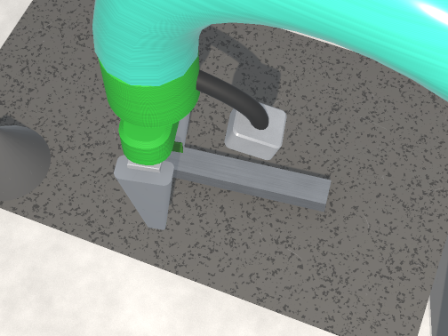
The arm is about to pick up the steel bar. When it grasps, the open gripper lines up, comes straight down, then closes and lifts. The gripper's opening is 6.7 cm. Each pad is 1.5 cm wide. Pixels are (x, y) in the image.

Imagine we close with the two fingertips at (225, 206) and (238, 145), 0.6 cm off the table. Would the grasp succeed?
Yes.
